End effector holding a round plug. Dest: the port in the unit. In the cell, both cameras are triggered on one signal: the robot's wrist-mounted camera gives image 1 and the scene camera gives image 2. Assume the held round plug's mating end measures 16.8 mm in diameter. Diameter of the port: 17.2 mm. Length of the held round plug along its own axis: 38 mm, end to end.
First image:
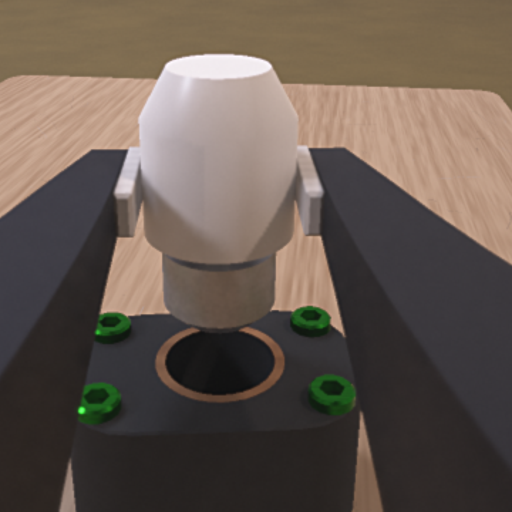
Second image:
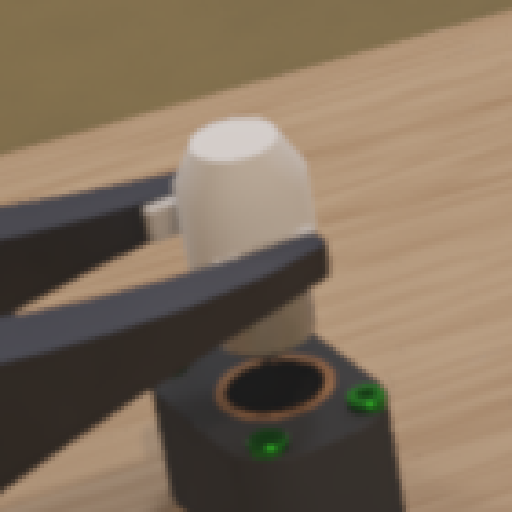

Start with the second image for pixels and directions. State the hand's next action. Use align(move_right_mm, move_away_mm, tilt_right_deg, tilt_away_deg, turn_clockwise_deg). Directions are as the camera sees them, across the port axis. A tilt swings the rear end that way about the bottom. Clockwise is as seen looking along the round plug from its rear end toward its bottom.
align(-0.1, -0.1, 0, 0, 0)
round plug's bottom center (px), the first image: [219, 311]
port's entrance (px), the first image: [220, 359]
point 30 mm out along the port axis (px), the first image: [218, 181]
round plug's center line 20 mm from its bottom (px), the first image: [218, 189]
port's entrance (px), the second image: [275, 386]
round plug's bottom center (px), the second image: [268, 341]
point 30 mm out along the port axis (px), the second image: [248, 229]
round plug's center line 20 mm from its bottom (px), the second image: [249, 236]
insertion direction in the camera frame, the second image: [0.11, 0.87, 0.48]
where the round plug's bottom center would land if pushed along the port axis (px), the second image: [275, 386]
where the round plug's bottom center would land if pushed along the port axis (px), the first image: [219, 359]
